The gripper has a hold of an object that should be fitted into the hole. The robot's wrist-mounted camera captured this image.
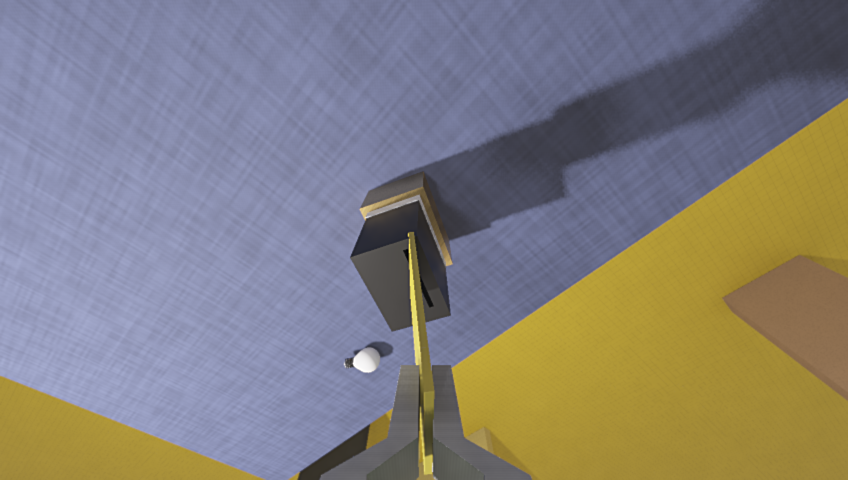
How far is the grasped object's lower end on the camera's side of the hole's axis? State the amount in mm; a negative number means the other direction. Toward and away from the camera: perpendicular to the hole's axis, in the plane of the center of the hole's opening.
11
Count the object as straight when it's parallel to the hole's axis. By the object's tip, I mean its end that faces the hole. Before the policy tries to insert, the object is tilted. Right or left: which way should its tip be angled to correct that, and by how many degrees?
Right, 5 degrees
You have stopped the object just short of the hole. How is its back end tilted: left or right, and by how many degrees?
Right, 5°
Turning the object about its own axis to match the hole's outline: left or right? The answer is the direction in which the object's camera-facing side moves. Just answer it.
left
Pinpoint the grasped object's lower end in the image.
(412, 266)
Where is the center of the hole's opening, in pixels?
(419, 279)
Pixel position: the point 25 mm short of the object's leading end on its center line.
(414, 292)
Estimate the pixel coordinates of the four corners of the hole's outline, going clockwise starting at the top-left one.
(402, 250), (408, 248), (434, 306), (429, 307)
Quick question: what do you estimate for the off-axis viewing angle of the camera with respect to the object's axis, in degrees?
34
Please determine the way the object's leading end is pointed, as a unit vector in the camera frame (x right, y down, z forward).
[-0.09, -0.48, 0.87]
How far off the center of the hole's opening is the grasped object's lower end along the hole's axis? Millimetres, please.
2 mm
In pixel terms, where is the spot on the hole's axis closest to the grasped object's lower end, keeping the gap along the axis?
(419, 281)
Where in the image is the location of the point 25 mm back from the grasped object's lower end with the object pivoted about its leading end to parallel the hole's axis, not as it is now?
(410, 292)
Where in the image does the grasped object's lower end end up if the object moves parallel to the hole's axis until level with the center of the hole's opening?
(412, 264)
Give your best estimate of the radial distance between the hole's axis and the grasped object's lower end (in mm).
12
